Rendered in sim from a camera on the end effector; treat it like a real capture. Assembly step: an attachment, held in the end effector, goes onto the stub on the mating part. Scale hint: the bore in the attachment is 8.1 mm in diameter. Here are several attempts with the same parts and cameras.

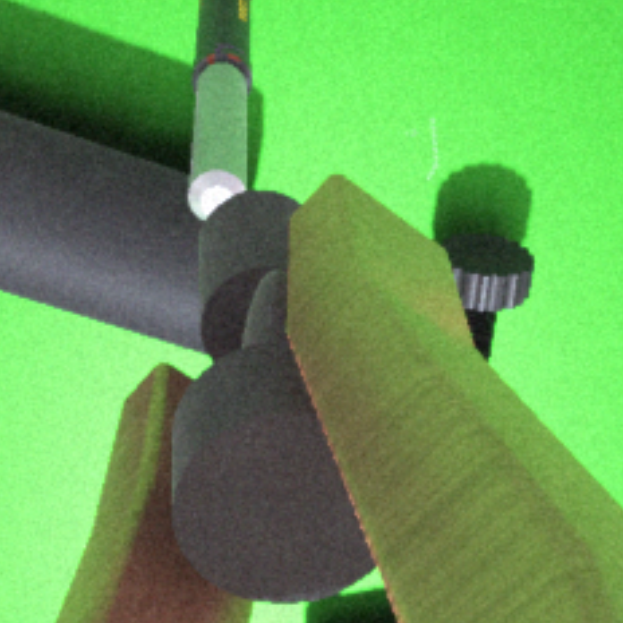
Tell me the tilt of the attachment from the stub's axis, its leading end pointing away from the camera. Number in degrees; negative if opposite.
1

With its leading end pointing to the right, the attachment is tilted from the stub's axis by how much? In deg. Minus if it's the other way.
-2

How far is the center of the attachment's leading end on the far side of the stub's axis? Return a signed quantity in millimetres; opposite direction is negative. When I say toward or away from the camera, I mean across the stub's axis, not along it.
-0.7

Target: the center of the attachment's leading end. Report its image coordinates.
(259, 245)

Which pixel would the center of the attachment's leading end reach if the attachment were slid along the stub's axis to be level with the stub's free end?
(259, 198)

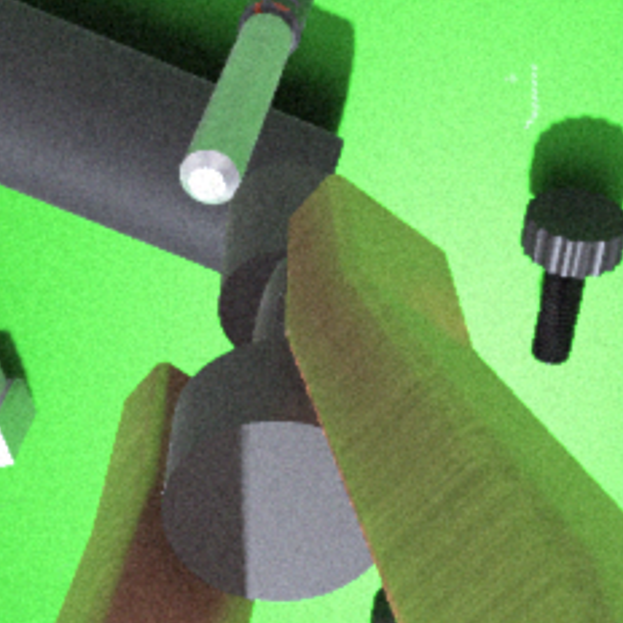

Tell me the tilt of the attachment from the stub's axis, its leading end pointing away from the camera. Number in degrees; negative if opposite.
5

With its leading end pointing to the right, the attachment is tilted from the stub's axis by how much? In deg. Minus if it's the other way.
-7

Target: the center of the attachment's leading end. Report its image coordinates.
(289, 218)

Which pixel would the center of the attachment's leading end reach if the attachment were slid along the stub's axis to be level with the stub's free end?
(294, 201)

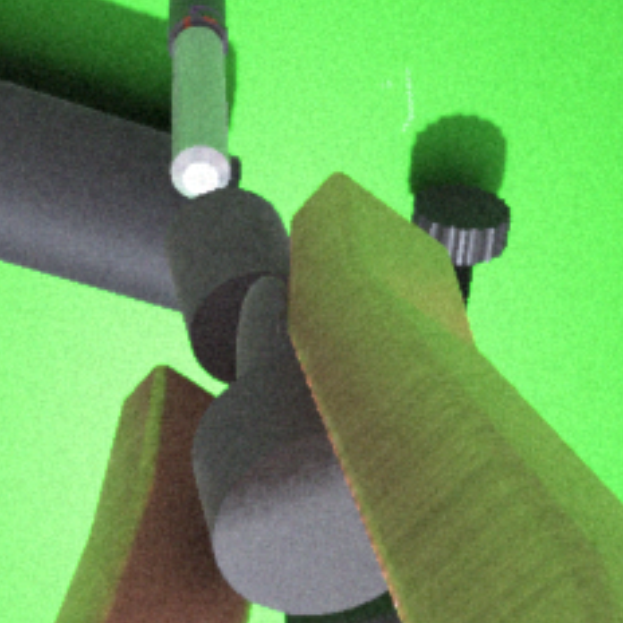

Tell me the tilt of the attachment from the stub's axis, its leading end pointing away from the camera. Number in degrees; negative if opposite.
1

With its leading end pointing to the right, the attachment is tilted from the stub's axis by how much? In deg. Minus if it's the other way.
-8

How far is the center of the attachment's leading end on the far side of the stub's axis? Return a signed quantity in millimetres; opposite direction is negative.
2.0

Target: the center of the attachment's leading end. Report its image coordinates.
(225, 242)

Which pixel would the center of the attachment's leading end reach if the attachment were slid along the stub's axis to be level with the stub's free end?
(222, 192)

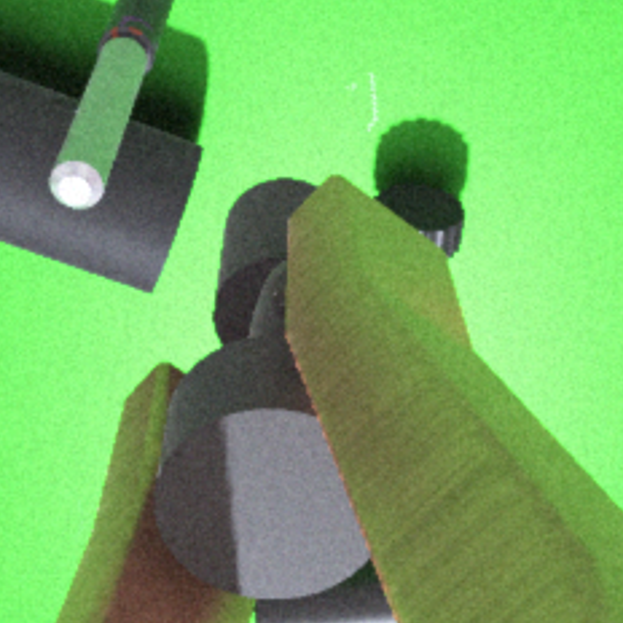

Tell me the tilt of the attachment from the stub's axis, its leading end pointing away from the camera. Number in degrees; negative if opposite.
6

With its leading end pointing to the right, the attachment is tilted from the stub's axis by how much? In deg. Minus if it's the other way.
-2

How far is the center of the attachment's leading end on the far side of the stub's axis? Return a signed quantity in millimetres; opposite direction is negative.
-17.8

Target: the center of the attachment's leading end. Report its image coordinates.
(285, 233)

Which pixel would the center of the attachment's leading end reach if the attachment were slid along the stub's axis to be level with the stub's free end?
(299, 134)

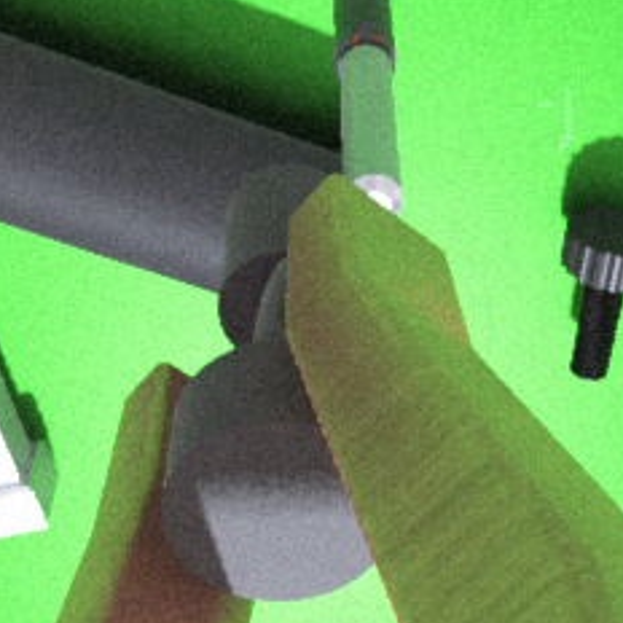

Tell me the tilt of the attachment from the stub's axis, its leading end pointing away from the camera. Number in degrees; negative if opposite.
0

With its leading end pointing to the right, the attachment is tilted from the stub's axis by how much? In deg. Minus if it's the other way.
0

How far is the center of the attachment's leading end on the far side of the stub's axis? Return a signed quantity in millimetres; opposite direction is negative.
-1.5

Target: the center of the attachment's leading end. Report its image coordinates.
(289, 218)

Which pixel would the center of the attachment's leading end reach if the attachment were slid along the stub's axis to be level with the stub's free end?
(290, 197)
